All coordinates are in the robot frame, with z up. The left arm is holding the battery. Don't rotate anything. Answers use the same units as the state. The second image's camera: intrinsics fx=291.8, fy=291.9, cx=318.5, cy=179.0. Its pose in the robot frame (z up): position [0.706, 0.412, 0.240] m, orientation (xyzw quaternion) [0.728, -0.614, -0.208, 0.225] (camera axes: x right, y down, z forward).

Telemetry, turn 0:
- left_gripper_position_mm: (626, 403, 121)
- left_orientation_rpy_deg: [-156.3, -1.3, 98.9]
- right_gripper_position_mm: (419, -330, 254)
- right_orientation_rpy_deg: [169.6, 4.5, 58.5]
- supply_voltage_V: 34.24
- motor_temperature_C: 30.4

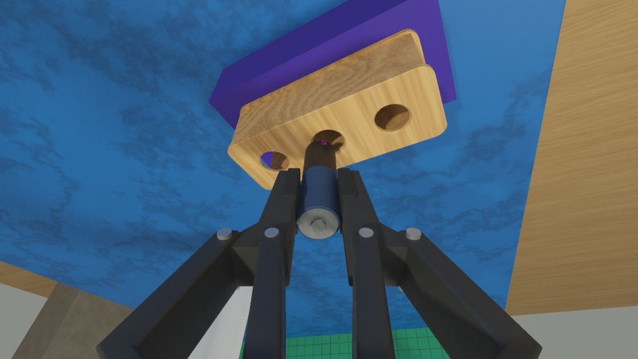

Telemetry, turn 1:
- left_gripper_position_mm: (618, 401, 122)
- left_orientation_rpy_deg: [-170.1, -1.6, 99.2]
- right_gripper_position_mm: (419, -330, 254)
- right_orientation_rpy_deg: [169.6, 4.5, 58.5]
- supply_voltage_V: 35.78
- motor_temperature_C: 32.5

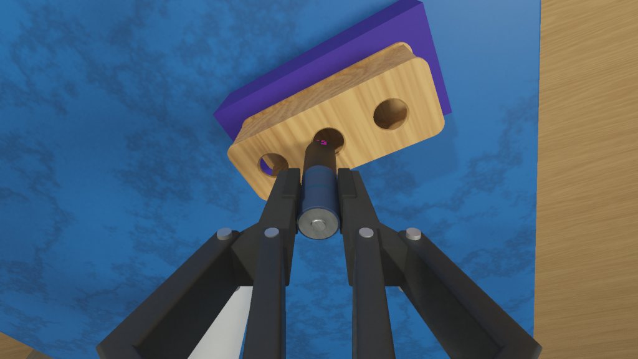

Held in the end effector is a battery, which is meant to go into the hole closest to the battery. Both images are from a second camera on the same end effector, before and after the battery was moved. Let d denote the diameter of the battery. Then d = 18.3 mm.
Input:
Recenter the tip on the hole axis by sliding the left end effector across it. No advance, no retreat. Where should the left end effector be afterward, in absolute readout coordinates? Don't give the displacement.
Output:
(625, 397, 122)
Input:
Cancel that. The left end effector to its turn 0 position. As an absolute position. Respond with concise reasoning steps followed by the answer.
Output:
Now at (618, 401, 122)
Move by (8, 2, -1)
x: 618 + 8 = 626
y: 401 + 2 = 403
z: 122 - 1 = 121
=> (626, 403, 121)
